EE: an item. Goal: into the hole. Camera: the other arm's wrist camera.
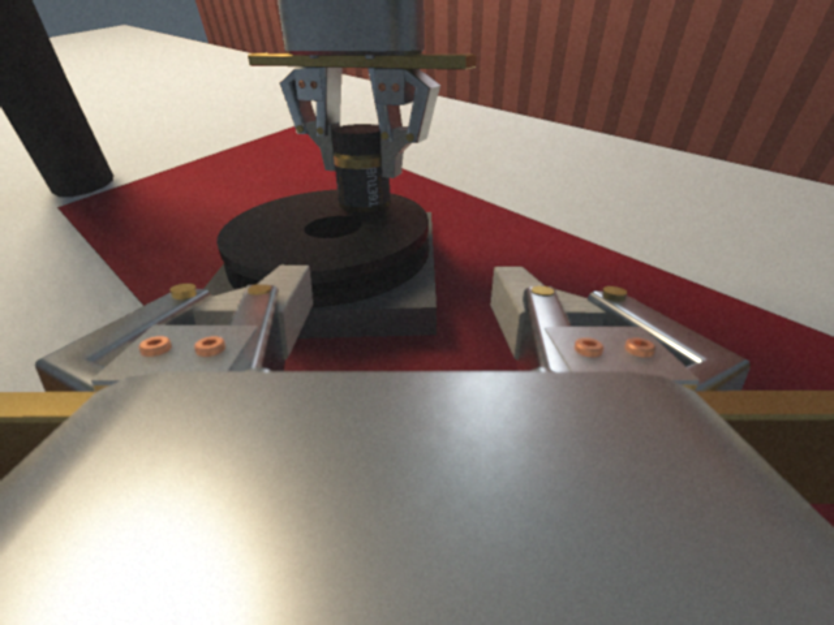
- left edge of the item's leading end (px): (342, 208)
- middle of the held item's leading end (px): (365, 206)
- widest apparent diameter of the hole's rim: 58 px
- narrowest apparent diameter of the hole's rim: 22 px
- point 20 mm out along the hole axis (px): (328, 193)
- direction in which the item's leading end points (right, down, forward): [0.01, 0.84, 0.54]
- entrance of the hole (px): (333, 226)
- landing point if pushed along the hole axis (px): (365, 210)
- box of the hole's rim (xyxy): [304, 215, 361, 238]
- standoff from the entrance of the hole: 2.8 mm

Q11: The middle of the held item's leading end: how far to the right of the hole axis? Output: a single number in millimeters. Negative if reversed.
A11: +21.3

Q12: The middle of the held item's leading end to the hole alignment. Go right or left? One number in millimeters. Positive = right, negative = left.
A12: -21.3
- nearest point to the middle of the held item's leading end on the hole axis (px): (332, 222)

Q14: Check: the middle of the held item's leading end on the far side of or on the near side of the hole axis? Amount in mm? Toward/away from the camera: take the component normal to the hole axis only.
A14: 21.0 mm to the far side

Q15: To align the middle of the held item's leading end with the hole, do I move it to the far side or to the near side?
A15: near side
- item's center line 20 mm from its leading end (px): (362, 175)
